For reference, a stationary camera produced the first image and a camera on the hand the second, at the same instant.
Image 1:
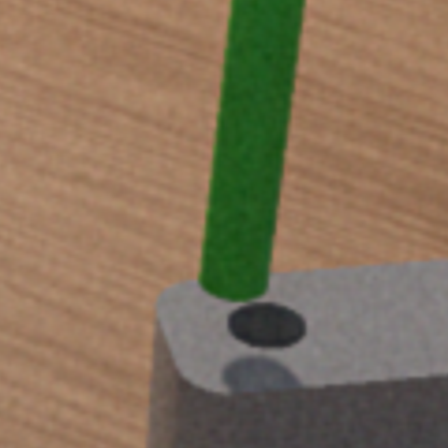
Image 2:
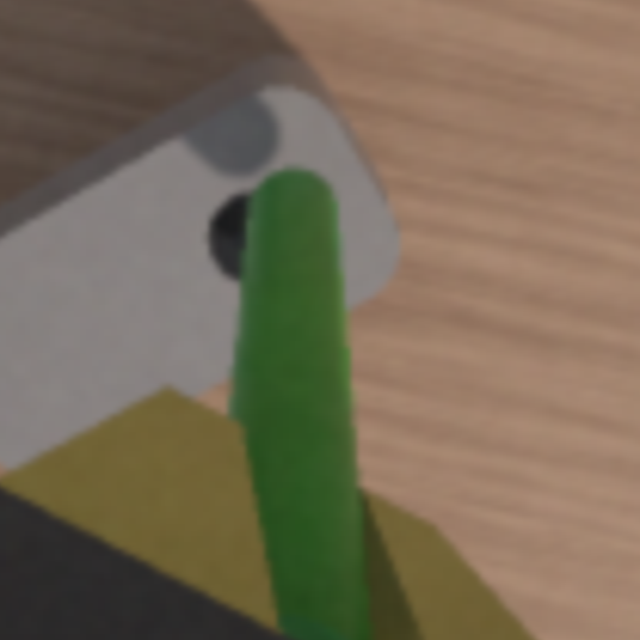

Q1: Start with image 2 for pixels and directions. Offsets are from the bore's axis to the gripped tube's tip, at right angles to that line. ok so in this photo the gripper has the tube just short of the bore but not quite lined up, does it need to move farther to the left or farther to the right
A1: farther to the left
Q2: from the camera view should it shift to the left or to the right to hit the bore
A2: to the left
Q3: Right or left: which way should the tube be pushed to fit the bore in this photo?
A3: It should be pushed to the left.
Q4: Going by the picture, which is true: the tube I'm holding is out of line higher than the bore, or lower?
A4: higher
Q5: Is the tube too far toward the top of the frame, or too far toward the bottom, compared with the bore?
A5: Too far toward the top
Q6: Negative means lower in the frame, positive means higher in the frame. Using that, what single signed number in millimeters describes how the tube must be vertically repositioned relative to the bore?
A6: -5 mm
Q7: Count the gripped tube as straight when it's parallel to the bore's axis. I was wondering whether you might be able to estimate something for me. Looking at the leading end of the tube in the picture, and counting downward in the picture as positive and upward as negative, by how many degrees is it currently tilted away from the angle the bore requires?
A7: -3°
